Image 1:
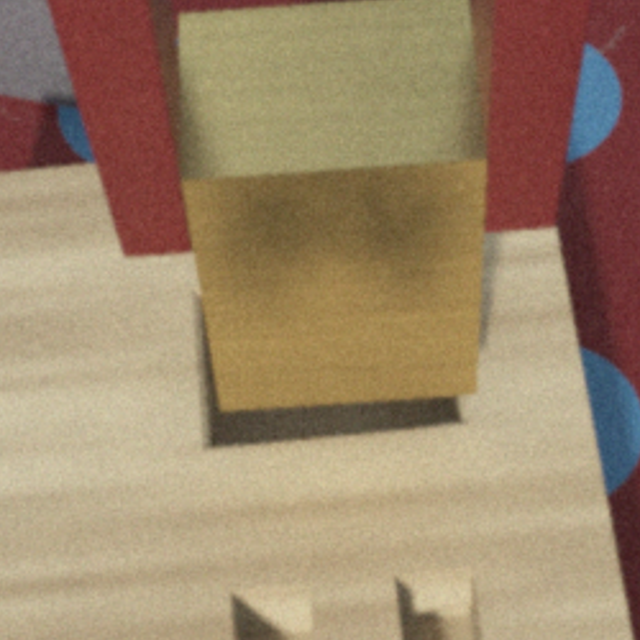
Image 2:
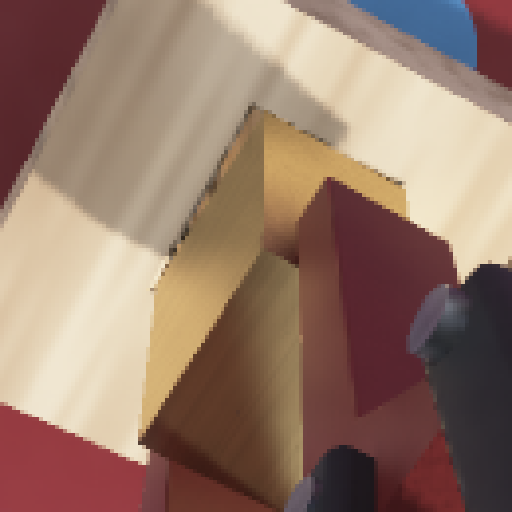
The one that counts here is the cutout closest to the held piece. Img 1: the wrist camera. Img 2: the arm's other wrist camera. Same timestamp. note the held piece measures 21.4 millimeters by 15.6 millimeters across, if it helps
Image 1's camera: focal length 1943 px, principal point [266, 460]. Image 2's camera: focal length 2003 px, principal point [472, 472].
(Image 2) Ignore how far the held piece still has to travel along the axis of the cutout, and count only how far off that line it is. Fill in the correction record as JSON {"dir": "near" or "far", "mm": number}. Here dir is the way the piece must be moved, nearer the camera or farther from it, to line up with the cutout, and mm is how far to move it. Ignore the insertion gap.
{"dir": "far", "mm": 2}

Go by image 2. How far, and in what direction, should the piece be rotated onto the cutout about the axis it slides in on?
2 degrees counterclockwise

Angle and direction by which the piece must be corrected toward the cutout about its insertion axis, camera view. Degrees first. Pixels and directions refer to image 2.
2° counterclockwise

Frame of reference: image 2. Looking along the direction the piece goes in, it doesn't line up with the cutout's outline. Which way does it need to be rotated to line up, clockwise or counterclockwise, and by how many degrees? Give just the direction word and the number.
counterclockwise 2
